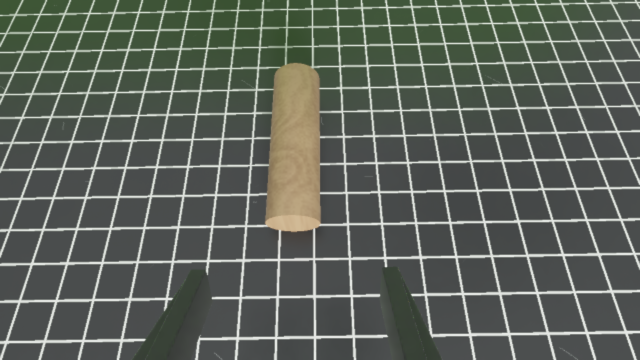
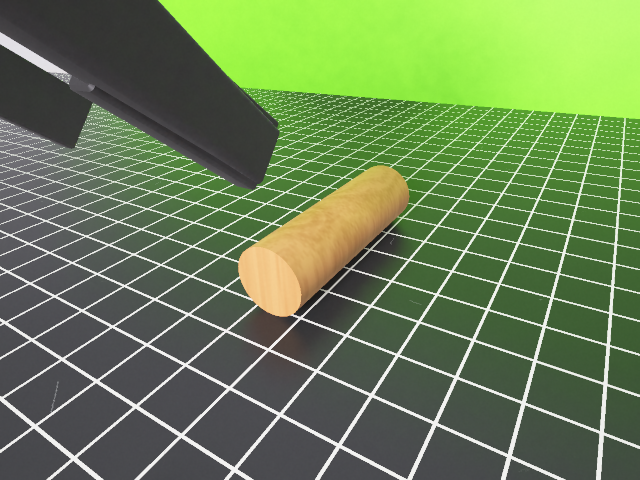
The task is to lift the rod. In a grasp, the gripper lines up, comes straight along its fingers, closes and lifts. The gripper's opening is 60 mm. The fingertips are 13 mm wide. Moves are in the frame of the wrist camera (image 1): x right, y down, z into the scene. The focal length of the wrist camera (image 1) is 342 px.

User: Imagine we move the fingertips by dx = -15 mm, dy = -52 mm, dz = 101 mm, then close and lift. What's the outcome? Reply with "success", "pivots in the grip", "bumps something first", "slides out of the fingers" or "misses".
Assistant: success
